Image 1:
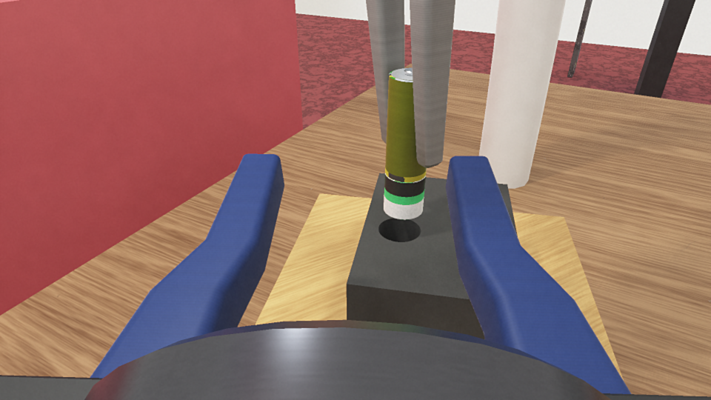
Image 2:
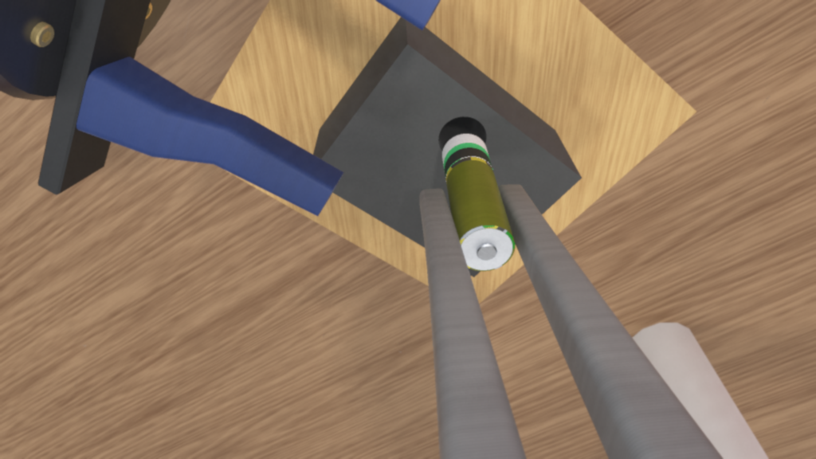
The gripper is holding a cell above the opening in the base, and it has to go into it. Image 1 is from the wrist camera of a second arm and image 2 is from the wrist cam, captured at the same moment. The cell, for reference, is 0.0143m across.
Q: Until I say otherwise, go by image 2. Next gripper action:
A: Move the cell 0.7 mm nearer to the camera. Then push it straight in.
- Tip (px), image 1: (403, 209)
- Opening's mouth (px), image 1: (399, 229)
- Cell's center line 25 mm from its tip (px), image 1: (407, 147)
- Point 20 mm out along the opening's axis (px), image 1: (402, 183)
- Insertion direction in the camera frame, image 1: [0.00, 0.85, 0.52]
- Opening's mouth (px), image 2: (462, 138)
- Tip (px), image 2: (464, 153)
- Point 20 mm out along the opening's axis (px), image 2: (469, 168)
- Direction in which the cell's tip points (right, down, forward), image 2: [-0.02, -0.59, 0.81]
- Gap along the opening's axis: 8.9 mm
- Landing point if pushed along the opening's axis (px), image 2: (461, 141)
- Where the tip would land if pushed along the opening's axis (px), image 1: (401, 229)

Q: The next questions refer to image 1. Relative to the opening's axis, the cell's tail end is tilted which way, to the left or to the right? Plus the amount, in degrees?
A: 0°
